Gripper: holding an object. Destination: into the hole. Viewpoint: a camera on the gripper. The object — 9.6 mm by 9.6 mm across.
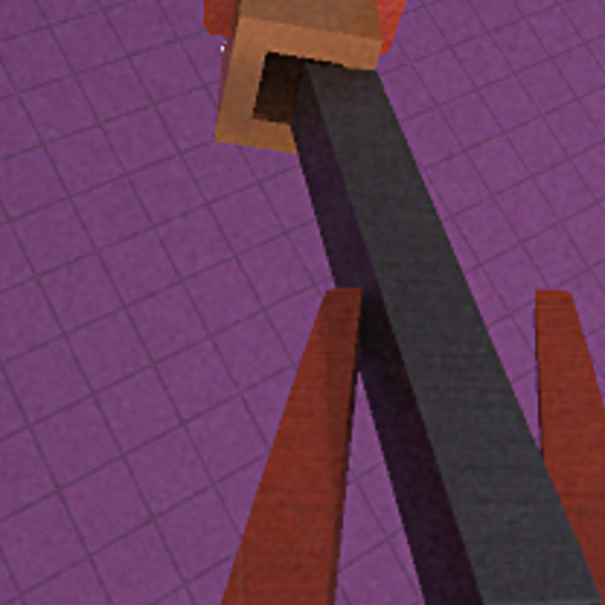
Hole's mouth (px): (297,91)
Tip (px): (333,98)
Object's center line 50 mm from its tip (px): (423,354)
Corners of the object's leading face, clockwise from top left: (305,62), (376,69), (360,132), (289,126)
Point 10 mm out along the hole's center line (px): (298,129)
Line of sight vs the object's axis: 32°
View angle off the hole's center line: 28°
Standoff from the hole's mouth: 1.1 mm
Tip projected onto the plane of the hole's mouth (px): (332,94)
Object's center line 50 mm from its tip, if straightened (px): (351,349)

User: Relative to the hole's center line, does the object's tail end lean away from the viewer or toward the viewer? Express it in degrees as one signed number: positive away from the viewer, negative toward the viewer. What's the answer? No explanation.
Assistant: 2

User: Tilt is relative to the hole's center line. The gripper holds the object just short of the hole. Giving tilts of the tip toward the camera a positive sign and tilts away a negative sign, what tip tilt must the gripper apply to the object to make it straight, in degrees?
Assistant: -2°

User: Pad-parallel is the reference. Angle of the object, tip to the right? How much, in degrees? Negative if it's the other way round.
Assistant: -16

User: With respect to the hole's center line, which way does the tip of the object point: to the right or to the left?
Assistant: Left

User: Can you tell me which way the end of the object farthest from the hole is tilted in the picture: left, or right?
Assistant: Right

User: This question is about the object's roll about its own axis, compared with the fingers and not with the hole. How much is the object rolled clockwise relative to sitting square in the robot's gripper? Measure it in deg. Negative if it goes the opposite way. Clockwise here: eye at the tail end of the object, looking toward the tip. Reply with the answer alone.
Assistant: 15
